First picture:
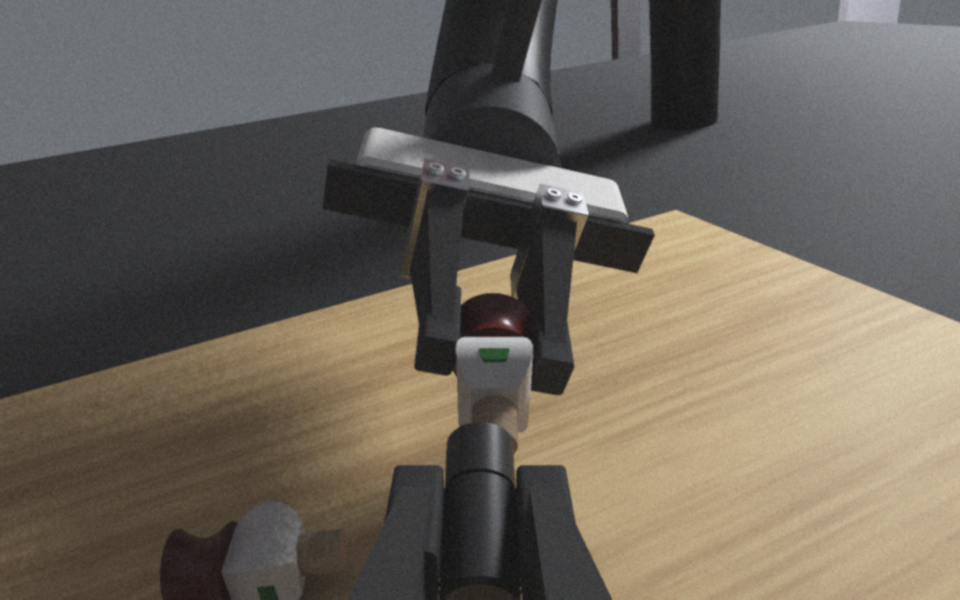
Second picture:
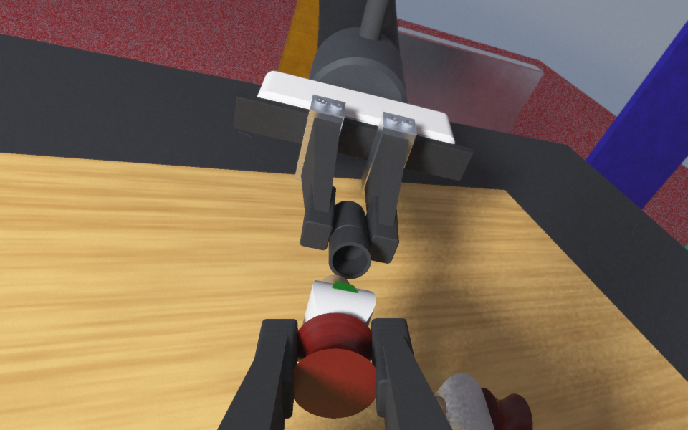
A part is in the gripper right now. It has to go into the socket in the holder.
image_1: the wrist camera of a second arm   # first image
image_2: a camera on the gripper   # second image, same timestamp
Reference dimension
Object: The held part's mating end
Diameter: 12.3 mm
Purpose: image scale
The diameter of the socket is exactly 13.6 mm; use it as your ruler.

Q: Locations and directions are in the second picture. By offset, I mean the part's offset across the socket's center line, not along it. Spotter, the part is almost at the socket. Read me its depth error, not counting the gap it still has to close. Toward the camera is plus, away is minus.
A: -7.4 mm
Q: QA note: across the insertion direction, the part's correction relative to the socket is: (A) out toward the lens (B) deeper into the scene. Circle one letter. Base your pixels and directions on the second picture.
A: A
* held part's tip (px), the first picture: (495, 447)
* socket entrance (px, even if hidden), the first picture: (479, 445)
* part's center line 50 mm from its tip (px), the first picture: (492, 325)
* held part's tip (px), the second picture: (334, 288)
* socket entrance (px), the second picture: (349, 261)
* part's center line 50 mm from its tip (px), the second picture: (334, 384)
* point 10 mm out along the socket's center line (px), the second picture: (350, 274)
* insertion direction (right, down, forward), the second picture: [-0.02, -0.42, 0.91]
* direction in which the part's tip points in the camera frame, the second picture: [-0.02, -0.42, 0.91]
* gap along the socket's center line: 7.1 mm
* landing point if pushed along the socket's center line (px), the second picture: (334, 278)
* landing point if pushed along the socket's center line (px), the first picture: (495, 468)
